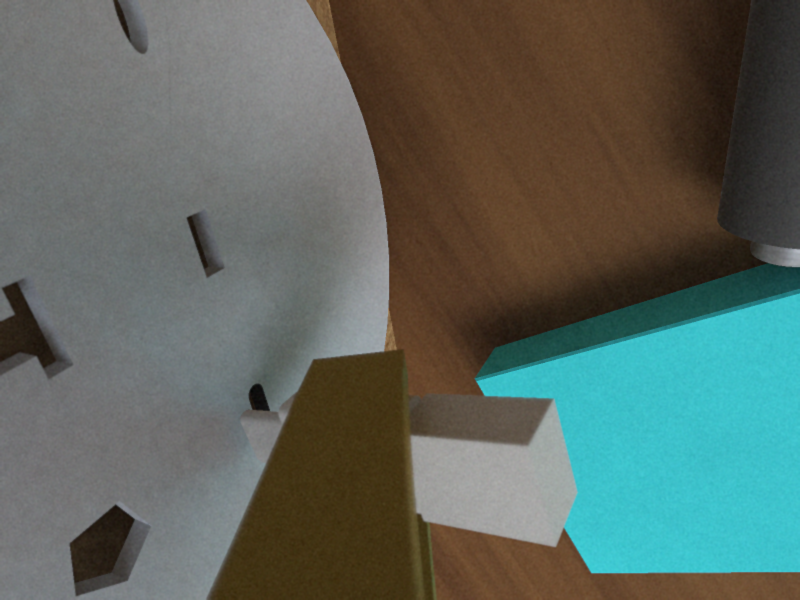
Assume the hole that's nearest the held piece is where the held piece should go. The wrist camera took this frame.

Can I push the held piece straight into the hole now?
Not yet. Tilt the held piece's rear end 5° toward the bottom of the picture and 9° away from the viewer, pivoting on its tip. Shift the held piece 4.6 mm toward the top of the picture and 3.4 mm away from the viewer. Then guide it straight in.

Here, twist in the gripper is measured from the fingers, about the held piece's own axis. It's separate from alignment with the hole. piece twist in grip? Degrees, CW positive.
+4°

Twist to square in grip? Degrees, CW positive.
-4°

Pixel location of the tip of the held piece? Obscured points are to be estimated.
(254, 436)

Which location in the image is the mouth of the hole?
(261, 411)

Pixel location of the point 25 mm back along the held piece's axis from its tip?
(363, 448)

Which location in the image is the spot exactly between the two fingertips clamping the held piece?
(374, 424)

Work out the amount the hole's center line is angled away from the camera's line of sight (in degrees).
49

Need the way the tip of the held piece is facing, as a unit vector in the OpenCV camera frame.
[-0.81, 0.06, 0.58]

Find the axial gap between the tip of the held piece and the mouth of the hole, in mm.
2.9

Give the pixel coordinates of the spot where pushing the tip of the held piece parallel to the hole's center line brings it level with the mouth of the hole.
(242, 433)

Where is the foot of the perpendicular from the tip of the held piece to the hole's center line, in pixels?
(273, 413)

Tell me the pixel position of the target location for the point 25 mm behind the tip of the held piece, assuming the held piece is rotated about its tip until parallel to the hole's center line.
(373, 467)
